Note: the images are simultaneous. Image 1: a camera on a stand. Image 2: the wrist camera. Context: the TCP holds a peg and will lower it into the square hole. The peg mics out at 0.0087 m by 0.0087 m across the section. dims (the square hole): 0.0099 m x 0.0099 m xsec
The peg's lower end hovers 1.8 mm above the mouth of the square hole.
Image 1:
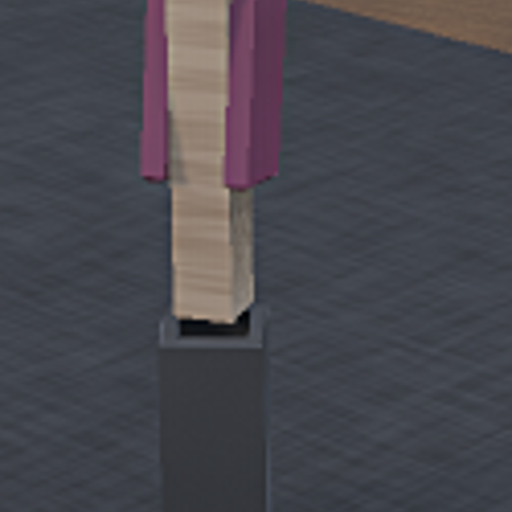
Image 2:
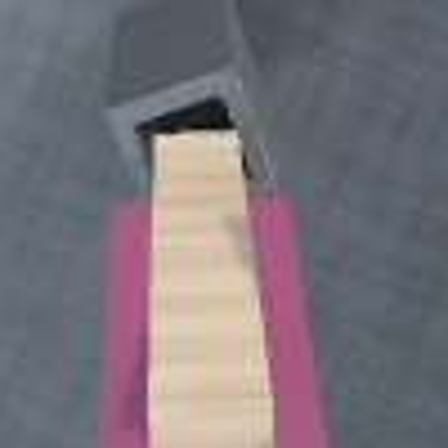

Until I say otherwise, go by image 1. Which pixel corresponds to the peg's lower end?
[214, 308]
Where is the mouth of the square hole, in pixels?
[213, 323]
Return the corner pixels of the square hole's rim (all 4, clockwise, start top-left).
[181, 310], [250, 310], [246, 337], [176, 337]
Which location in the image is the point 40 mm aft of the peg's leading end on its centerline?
[208, 41]
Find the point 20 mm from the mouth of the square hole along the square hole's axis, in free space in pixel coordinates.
[211, 192]
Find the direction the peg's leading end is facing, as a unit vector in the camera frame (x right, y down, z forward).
[-0.01, 0.95, 0.31]
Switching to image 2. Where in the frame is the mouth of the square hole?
[192, 152]
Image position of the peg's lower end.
[198, 171]
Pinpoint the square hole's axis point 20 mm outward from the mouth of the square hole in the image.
[196, 238]
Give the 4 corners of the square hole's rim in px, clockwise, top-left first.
[133, 126], [220, 95], [252, 178], [165, 207]
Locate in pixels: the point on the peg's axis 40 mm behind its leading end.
[209, 384]
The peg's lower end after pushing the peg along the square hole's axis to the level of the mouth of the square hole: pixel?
[197, 164]
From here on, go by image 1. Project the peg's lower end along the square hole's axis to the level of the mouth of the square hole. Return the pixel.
[214, 319]
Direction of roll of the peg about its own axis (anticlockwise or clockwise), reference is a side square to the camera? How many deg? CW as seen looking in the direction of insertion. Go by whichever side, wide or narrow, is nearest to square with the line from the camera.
Hard to tell from this view: probably between 39° clockwise and 7° clockwise. I'd look again from closer, or from another side.
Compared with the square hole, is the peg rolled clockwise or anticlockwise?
clockwise
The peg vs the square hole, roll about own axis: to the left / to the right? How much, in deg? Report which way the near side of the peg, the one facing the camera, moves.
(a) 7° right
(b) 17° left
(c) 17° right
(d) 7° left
b
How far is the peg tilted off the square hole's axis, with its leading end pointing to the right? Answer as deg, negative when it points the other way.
0
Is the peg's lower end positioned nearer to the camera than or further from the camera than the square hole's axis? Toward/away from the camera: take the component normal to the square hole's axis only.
further
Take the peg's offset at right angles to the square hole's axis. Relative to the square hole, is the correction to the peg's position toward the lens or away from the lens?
Toward the lens
